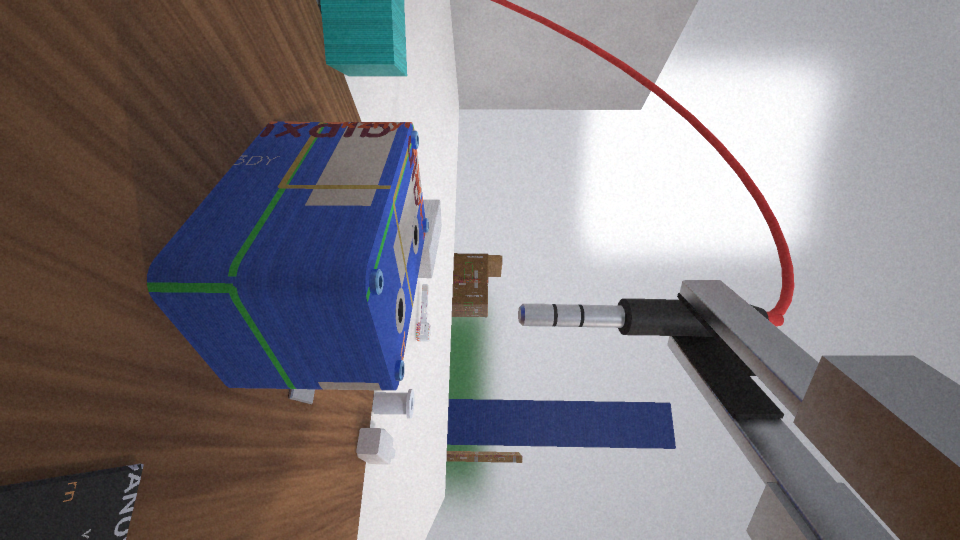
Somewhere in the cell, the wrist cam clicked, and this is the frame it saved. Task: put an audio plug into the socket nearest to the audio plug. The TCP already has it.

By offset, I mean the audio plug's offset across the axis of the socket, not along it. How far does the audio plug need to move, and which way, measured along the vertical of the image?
0.7 mm toward the top
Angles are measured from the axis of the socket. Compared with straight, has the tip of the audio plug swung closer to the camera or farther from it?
closer
